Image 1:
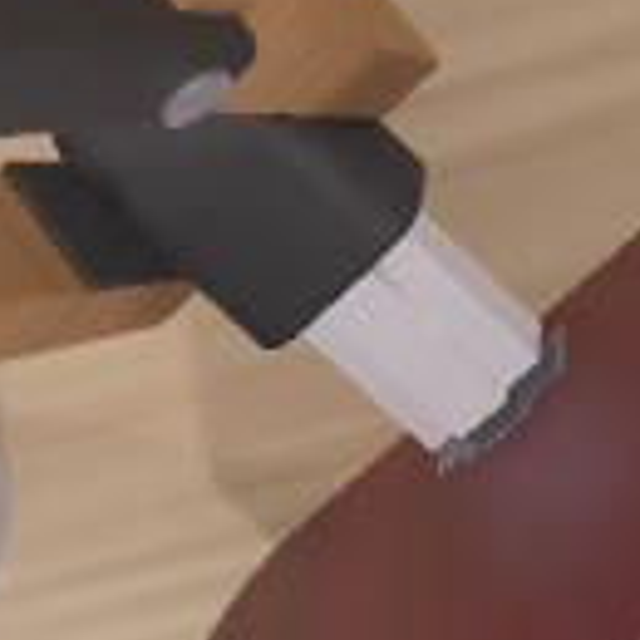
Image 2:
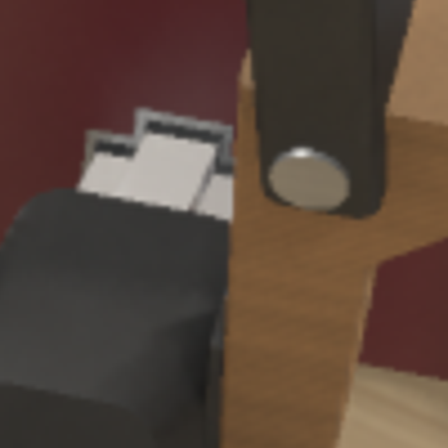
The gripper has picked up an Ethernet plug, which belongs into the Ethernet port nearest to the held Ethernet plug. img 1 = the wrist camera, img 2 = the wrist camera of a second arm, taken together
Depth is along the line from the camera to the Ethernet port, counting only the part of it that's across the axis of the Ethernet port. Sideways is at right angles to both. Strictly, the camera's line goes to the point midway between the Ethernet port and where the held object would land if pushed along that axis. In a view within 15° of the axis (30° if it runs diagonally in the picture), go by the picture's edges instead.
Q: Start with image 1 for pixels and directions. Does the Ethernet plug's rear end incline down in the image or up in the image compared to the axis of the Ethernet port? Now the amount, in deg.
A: 0°
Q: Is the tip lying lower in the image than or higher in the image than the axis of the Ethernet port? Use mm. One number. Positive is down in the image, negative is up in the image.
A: 0.1
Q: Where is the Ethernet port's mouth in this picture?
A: (502, 398)
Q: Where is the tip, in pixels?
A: (488, 388)
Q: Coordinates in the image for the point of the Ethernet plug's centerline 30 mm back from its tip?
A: (207, 126)
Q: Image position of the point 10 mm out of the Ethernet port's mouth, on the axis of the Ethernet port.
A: (411, 314)
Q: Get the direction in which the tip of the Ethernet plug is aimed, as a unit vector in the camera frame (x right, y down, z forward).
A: [0.70, 0.67, 0.24]
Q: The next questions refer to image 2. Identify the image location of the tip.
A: (173, 209)
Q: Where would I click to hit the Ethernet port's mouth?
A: (174, 200)
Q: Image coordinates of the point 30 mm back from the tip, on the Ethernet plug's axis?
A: (86, 393)
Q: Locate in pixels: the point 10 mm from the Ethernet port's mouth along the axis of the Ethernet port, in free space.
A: (147, 258)
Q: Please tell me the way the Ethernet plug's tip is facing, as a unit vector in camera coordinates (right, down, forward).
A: [0.25, -0.41, 0.88]
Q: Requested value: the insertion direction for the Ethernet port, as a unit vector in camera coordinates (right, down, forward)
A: [0.25, -0.41, 0.88]
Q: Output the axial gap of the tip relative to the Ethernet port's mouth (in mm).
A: 1.3 mm
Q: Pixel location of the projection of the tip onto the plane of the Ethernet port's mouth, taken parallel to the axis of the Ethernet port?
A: (176, 201)
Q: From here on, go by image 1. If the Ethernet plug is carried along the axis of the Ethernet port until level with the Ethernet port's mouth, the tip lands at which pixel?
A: (500, 400)
